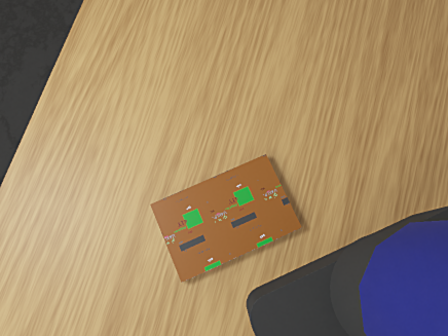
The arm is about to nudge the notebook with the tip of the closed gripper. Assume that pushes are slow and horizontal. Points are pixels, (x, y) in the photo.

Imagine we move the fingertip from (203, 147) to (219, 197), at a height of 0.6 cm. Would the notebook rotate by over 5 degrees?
No

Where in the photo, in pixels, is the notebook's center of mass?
(225, 216)

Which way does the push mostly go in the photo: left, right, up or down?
down
